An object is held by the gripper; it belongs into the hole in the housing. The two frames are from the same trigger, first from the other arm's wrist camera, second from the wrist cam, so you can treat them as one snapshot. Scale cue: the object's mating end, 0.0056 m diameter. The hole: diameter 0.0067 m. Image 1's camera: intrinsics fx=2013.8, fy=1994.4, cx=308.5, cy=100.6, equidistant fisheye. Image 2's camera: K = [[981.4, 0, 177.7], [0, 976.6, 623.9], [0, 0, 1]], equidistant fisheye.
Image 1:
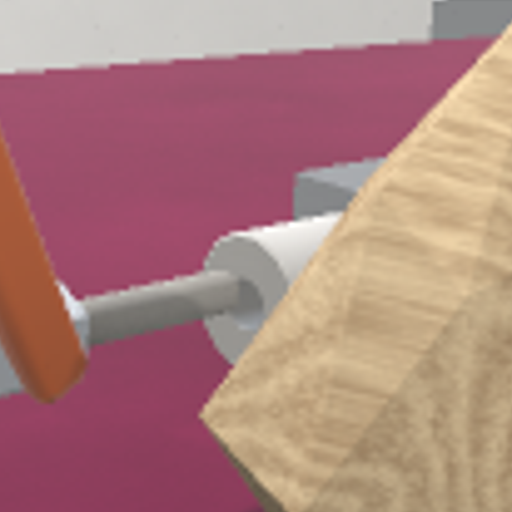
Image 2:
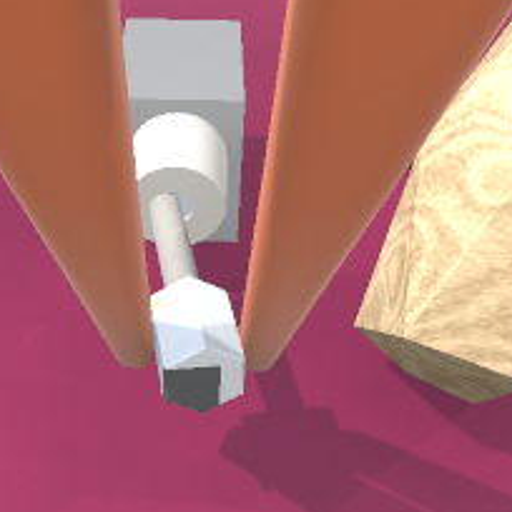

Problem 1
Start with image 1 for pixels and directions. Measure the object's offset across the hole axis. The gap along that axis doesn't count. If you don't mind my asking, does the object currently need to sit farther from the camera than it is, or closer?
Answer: closer
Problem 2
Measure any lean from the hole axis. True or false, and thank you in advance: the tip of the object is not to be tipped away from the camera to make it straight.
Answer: True
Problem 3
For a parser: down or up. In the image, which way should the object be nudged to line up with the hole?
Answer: down
